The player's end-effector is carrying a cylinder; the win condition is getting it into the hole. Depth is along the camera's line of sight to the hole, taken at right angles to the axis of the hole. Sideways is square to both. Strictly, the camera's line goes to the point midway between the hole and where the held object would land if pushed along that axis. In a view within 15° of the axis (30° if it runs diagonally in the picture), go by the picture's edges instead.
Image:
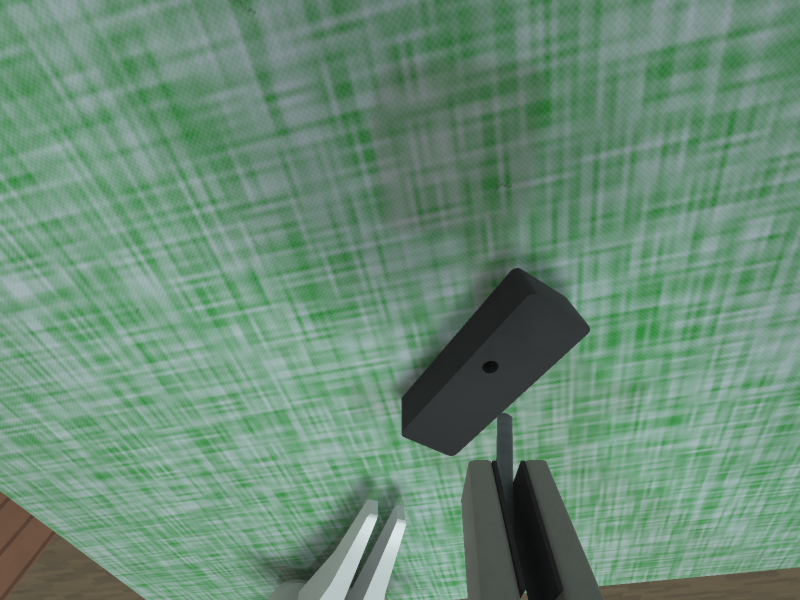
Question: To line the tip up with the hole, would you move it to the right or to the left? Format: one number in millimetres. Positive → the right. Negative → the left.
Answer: 0.4
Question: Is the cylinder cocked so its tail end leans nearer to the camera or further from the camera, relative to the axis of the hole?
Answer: Further
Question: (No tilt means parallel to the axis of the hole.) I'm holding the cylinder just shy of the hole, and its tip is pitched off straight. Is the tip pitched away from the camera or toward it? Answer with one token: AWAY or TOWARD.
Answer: TOWARD
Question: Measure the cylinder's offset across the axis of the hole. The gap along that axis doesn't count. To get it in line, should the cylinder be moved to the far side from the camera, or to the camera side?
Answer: To the far side from the camera, 5.3 mm.
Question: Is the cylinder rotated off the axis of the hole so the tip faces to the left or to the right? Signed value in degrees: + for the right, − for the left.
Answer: 16
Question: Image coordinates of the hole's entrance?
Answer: (490, 367)
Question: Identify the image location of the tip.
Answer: (504, 415)
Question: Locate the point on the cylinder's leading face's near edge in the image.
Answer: (503, 413)
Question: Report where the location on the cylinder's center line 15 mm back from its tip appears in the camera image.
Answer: (504, 465)
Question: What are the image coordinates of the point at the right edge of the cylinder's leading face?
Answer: (509, 415)
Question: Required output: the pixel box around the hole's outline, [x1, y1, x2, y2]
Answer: [482, 360, 498, 373]
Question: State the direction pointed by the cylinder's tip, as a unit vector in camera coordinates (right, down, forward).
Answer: [0.22, -0.64, 0.74]
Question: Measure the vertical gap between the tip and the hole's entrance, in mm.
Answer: 27.2
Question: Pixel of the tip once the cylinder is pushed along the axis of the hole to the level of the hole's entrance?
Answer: (485, 356)
